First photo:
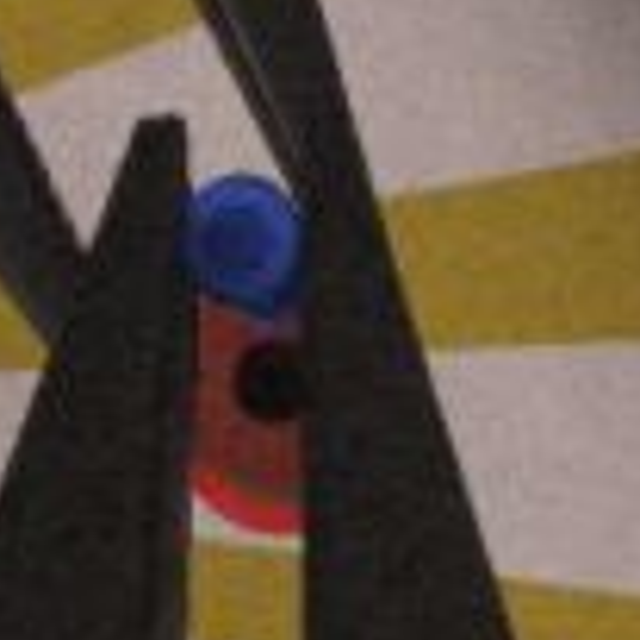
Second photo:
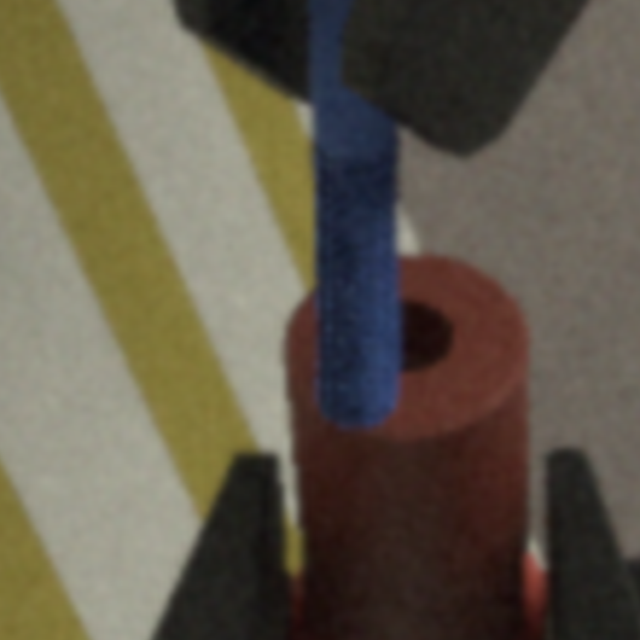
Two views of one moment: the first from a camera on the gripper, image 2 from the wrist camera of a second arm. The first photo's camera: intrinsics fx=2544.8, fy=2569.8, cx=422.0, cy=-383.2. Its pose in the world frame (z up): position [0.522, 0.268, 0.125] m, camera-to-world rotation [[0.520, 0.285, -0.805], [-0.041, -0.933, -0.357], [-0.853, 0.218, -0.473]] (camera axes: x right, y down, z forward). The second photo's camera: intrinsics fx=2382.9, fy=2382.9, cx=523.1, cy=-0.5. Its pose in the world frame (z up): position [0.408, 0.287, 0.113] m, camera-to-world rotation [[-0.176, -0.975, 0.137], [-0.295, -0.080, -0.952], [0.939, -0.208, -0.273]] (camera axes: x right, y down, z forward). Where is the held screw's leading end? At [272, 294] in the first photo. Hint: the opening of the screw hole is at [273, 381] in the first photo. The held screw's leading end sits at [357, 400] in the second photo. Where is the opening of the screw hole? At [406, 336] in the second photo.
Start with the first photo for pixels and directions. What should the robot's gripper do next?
Tilt the held screw's rear end 2° up in the image, pivoting on its tip. Shift the held screw 5 mm down in the image. Then guide it straight in.
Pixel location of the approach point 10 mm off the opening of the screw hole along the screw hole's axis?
[268, 364]
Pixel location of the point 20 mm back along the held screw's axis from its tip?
[254, 264]
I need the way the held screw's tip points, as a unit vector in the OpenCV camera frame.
[-0.01, 0.33, 0.94]
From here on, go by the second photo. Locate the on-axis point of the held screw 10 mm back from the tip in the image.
[356, 254]
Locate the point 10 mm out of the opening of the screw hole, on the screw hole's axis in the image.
[400, 195]
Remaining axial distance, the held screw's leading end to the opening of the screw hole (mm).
0 mm
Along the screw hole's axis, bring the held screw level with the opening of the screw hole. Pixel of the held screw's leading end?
[358, 403]
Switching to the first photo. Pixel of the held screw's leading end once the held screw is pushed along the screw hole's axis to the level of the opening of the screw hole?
[273, 295]
